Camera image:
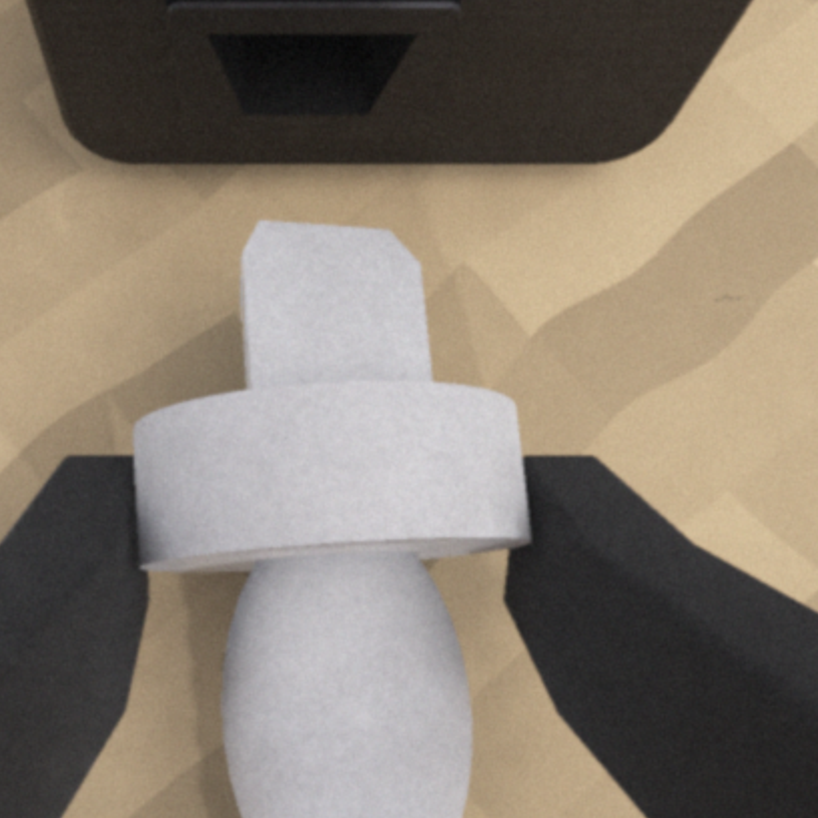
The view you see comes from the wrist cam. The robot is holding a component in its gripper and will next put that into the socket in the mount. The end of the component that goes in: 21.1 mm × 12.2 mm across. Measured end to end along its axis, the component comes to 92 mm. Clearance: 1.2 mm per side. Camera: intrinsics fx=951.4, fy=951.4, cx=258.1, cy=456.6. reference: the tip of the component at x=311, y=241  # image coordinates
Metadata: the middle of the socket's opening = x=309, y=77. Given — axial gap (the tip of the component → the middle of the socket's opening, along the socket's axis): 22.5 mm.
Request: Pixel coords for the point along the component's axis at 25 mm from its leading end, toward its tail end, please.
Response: x=328, y=451

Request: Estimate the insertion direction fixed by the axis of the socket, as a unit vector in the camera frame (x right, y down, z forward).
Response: [0.00, -0.96, 0.29]

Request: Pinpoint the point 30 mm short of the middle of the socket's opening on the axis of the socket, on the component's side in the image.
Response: x=313, y=298

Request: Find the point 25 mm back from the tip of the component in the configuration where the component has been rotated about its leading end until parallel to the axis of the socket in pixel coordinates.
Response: x=314, y=445

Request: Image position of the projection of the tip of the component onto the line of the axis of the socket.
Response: x=312, y=239

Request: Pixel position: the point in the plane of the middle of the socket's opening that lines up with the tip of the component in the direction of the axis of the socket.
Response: x=308, y=78

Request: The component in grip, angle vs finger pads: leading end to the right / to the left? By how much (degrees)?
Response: 4° left

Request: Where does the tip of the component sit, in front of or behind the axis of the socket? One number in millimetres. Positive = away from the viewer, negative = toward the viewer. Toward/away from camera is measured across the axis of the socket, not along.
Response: 0

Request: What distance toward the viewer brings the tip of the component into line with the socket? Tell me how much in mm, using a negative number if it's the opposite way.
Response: 0

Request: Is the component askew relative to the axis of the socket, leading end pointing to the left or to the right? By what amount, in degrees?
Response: 3° left

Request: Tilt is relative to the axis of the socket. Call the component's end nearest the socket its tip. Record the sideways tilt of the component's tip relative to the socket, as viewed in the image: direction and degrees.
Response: Left, 3°

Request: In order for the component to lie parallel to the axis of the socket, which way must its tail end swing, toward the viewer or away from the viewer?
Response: Toward

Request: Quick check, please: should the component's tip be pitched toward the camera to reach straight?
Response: No

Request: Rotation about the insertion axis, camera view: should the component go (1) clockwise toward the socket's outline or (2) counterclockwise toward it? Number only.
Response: 2

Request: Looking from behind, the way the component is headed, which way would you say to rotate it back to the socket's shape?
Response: Counterclockwise.
